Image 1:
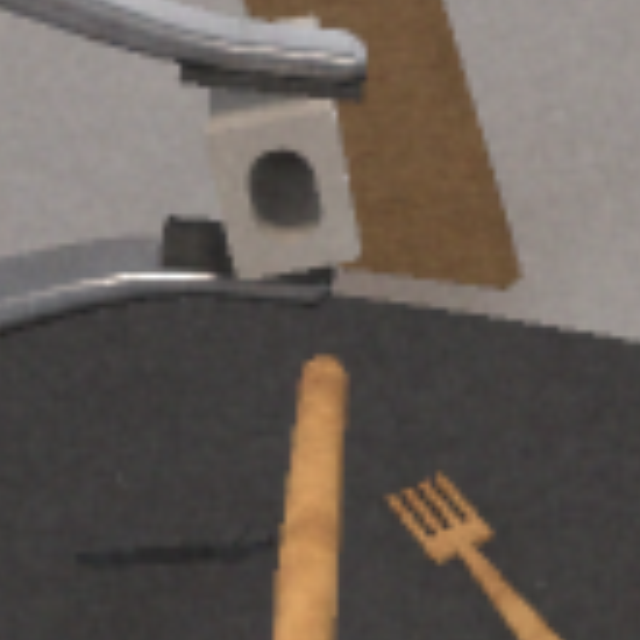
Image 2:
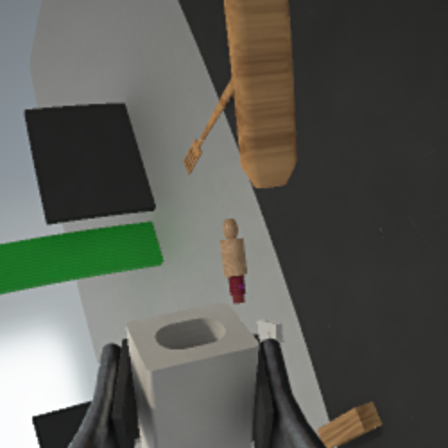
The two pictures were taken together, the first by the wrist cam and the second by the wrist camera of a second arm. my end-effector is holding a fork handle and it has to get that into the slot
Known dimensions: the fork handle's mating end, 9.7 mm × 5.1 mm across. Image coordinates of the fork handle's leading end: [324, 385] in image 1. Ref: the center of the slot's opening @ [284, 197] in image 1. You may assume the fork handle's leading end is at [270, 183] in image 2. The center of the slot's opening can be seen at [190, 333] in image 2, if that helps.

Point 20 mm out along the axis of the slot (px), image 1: [288, 249]
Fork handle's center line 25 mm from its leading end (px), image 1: [318, 457]
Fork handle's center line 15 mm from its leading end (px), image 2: [264, 101]
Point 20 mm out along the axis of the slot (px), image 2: [187, 235]
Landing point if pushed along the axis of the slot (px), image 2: [262, 314]
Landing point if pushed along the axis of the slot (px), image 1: [316, 301]

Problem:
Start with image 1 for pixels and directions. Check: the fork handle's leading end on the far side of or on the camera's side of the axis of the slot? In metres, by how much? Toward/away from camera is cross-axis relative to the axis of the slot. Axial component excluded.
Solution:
0.0154 m to the far side

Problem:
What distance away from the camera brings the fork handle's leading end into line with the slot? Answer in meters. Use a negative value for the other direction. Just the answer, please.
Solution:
-0.0154

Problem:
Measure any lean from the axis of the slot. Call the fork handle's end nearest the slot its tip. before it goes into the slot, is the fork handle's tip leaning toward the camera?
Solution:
no

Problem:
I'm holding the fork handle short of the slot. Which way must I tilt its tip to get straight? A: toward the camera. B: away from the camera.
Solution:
A

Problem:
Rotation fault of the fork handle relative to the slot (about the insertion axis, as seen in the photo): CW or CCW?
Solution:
CW

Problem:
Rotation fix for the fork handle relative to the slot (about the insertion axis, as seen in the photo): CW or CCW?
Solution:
CCW

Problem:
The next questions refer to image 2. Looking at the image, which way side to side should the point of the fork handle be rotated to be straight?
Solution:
Left

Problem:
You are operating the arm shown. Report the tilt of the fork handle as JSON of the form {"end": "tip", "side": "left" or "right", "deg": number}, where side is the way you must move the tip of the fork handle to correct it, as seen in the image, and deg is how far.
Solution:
{"end": "tip", "side": "left", "deg": 6}
